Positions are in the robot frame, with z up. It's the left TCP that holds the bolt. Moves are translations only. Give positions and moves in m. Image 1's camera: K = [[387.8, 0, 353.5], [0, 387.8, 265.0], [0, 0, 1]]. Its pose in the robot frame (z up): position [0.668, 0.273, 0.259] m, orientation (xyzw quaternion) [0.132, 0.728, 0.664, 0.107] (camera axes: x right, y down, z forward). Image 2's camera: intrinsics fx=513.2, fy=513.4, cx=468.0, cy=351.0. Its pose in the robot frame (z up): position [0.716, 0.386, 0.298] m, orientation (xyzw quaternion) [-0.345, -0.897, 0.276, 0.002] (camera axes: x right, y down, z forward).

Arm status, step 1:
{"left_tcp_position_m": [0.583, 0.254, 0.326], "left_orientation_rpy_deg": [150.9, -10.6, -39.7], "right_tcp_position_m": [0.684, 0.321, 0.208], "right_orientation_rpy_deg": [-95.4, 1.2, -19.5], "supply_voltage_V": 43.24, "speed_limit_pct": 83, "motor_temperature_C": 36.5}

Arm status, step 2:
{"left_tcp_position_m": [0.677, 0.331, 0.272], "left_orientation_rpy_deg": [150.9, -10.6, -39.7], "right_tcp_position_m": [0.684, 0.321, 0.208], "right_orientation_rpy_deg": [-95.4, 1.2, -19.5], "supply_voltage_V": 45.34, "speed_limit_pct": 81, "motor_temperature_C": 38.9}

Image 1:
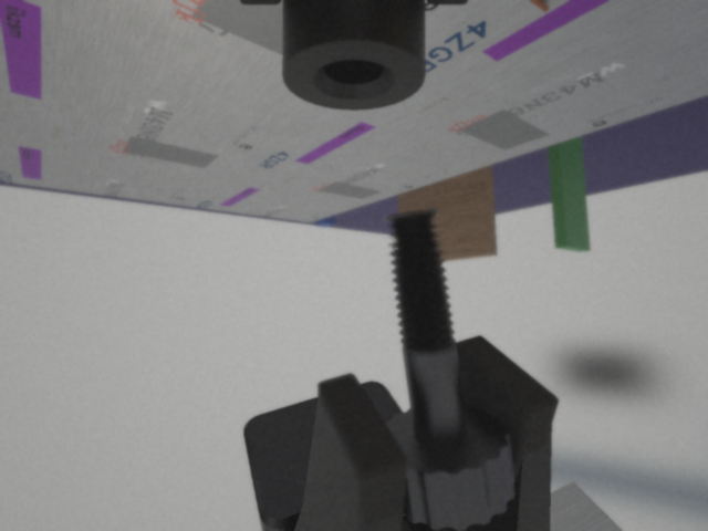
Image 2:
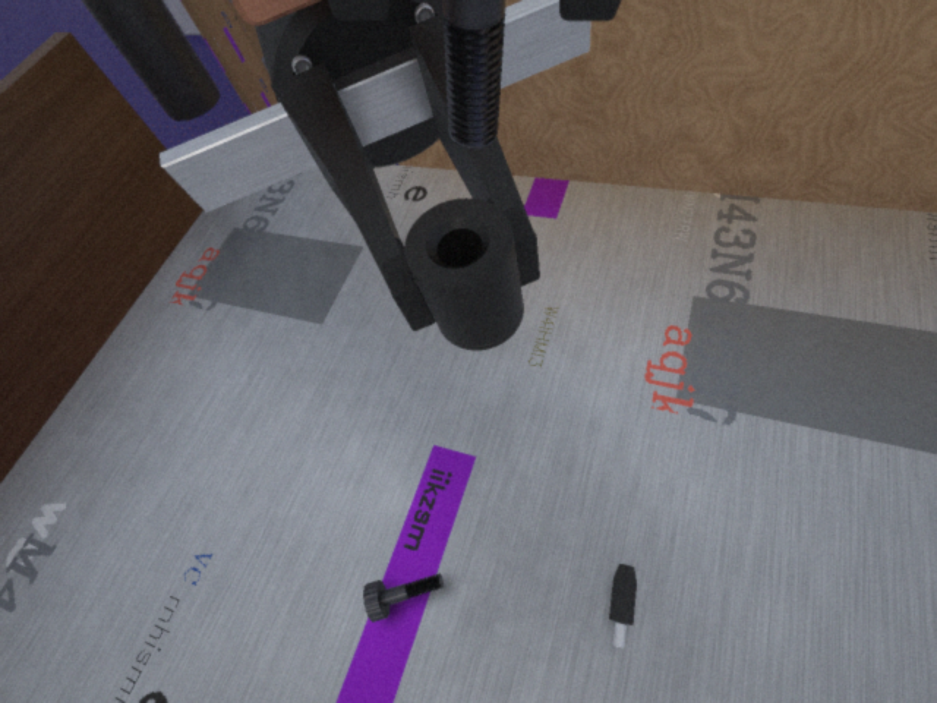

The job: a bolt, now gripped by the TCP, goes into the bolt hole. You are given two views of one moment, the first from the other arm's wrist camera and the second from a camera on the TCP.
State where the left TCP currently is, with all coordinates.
[0.677, 0.331, 0.272]
